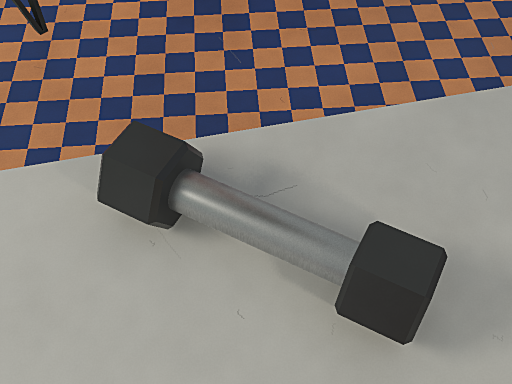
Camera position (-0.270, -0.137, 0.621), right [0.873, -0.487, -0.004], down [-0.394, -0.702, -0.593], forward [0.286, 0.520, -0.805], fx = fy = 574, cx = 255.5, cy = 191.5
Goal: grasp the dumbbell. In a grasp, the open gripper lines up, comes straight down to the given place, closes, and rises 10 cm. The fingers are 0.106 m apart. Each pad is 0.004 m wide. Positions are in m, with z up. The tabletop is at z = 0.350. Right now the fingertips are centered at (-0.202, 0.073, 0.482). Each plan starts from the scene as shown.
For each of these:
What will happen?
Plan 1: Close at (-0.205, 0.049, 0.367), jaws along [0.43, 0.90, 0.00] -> It swings in the fingers, since they grip too far from its center of mass.
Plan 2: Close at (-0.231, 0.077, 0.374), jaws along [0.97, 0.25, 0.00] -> It slips out as the fingers close.
